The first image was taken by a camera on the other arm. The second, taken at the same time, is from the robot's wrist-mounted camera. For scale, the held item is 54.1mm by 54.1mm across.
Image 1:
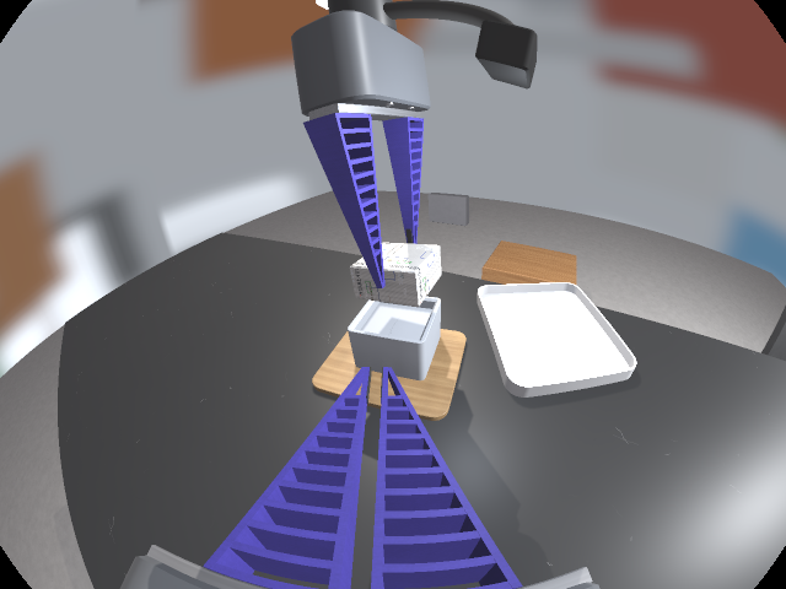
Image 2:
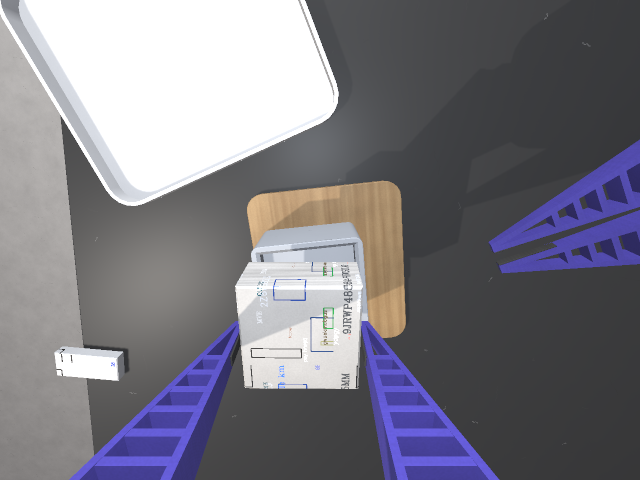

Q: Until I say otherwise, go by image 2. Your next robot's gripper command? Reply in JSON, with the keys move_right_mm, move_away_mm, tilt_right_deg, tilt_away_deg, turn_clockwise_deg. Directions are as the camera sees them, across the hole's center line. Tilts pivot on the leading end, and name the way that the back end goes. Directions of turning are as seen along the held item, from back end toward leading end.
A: {"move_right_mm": 4.2, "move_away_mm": 3.5, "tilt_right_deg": 1, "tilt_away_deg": -3, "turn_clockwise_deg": -6}

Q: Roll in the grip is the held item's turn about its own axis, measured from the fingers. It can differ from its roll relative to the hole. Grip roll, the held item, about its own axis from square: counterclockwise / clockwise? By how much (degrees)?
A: 0°

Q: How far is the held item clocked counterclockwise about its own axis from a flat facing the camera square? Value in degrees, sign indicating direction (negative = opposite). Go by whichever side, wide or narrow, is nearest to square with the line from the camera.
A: 6
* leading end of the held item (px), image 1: (400, 286)
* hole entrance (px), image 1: (396, 313)
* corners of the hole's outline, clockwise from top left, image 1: (378, 293), (435, 300), (419, 338), (353, 327)
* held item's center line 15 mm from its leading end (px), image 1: (398, 270)
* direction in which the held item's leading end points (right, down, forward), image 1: [0.12, 0.87, 0.48]
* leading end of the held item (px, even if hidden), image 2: (303, 308)
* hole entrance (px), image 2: (312, 294)
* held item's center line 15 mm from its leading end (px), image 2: (302, 324)
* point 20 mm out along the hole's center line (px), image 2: (311, 310)
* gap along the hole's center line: 25.1 mm
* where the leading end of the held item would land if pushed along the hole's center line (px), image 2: (305, 288)
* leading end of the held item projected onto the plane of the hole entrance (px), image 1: (402, 311)

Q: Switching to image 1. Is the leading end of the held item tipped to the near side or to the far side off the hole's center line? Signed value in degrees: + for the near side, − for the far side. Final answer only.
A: 2

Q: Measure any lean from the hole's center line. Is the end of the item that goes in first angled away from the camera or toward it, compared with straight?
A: toward

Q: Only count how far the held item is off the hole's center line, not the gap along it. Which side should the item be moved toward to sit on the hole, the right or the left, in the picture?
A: left
